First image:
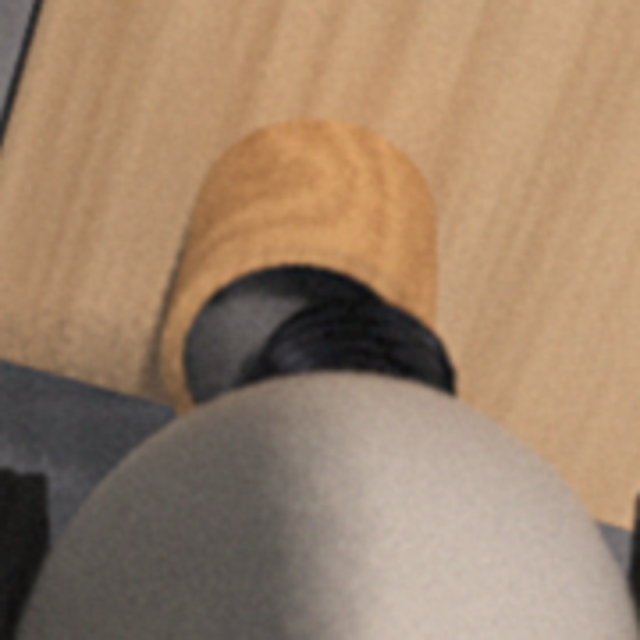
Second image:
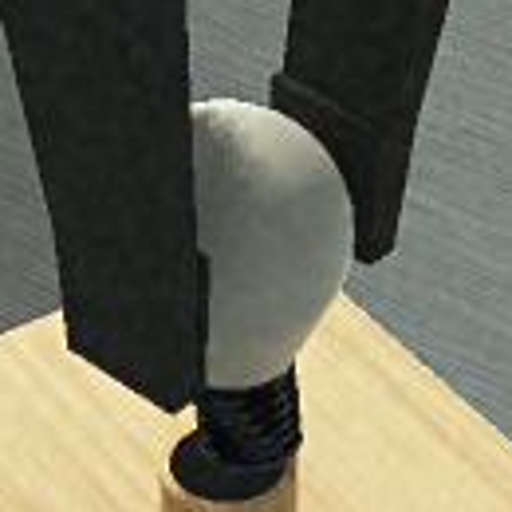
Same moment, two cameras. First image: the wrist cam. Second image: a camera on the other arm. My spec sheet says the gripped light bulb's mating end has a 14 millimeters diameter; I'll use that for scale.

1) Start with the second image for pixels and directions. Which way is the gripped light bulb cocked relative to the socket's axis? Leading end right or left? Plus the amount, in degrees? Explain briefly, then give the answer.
Leading end at (251, 444)
30 mm back along its center line: (225, 248)
If it were straight, that would be at (249, 261)
The difference has a component of 23.7 px left
At about 8.22 px/mm, that's 23.7 / 8.22 = 2.9 mm
Its rear end leans asin(2.9 / 30) = 6° that way, so its leading end points right
=> 6 deg right
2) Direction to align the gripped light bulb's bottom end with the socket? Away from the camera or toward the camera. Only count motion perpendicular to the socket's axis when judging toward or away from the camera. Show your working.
The second image: leading end at (251, 444), socket at (227, 461)
The first image: leading end at (352, 387), socket at (298, 363)
Let g be the gap along the axis, d the offset away from the second image's camera, and s the offset to the right in the second image
s ≈ 3.2 mm
In the second image it looks 2.2 mm out along the axis: 0.73 g + 0.68 d - 0.01 s = 2.2
In the first image it looks 1.1 mm out along the axis: 0.58 g - 0.59 d + 0.56 s = 1.1
Solving: g = 1.0 mm, d = 2.2 mm
=> toward
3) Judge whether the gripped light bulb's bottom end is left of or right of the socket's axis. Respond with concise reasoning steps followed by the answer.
Leading end at (251, 444), socket at (227, 461)
Gap along the axis ≈ 1.0 mm
Pushed straight in, it lands at (252, 450)
Its miss has a component of 24.4 px right
Scale that way ≈ 7.67 px/mm
Offset = 24.4 / 7.67 = 3.2 mm
=> right
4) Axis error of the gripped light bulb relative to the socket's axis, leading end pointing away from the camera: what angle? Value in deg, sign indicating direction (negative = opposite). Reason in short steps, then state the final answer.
If it were straight, the gripped light bulb would be seen about 48° from end-on
It's seen about 54° from end-on
Its rear end leans 54 - 48 = 6° away from the camera, so its leading end points toward the camera
=> -6
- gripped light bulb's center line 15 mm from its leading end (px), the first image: (343, 513)
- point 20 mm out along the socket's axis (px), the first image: (270, 576)
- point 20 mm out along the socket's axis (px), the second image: (225, 343)
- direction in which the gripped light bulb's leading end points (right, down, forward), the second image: [0.11, 0.80, 0.59]
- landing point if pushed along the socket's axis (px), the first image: (353, 378)
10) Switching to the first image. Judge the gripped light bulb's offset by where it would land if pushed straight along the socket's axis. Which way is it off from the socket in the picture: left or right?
Right
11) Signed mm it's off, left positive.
-3.8 mm
